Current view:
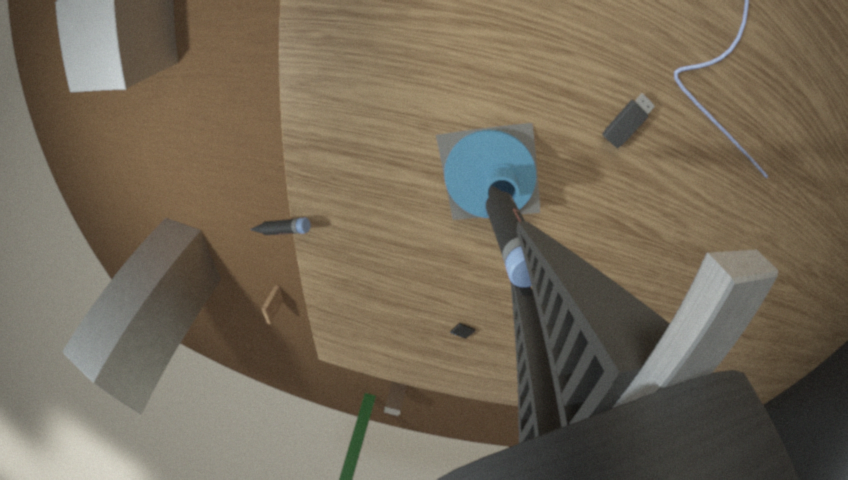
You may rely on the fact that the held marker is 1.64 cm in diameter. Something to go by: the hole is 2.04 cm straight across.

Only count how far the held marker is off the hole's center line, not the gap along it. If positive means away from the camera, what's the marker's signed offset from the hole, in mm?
-14.3 mm

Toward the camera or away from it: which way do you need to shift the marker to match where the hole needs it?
Away

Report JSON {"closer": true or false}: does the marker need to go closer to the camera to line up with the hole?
{"closer": false}

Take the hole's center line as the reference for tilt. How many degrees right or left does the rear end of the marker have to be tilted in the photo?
13° left.

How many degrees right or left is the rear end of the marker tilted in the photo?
13° right.

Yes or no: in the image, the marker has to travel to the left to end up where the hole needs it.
No
